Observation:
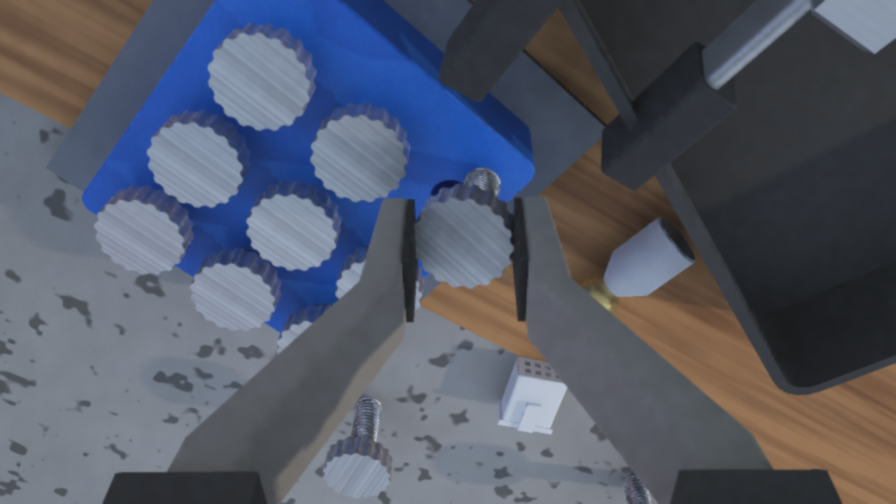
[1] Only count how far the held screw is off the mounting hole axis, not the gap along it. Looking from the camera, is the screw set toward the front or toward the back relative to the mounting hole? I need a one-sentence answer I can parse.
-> It is set toward the front.

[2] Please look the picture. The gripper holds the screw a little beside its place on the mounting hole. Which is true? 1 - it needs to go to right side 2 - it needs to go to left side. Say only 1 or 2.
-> 2

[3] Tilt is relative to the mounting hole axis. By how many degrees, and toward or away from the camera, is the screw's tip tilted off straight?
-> 4 degrees, away from the camera.

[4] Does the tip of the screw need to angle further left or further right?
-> Further left

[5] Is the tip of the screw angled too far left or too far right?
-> Too far right

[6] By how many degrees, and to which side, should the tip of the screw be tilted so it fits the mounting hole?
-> 8° to the left
